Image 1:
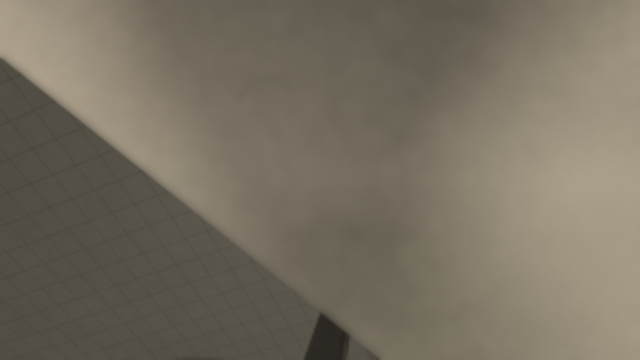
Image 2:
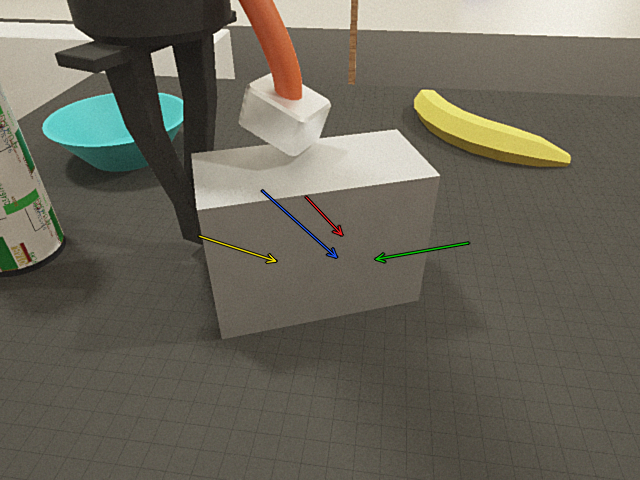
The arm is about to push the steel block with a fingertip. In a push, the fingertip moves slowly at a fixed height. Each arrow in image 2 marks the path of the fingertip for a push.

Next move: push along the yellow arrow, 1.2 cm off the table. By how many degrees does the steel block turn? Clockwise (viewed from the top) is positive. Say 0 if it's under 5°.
-12
